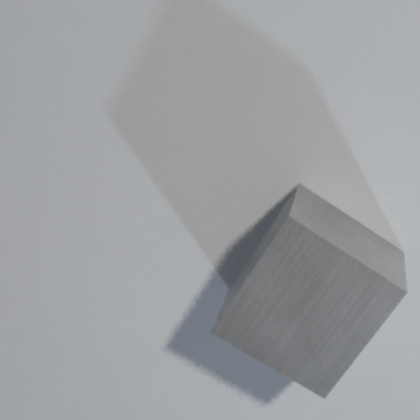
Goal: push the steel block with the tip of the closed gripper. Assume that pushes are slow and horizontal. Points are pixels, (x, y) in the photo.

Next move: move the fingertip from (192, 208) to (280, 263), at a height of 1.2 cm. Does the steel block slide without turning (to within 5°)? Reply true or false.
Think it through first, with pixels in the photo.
In the photo, it goes mostly right.
The center of mass is at (311, 290). Projected to the push's height, it's at (313, 282).
The push's line passes through the center of mass.
Pushing right, through the center of mass, slides it with almost no turn.
Answer: true
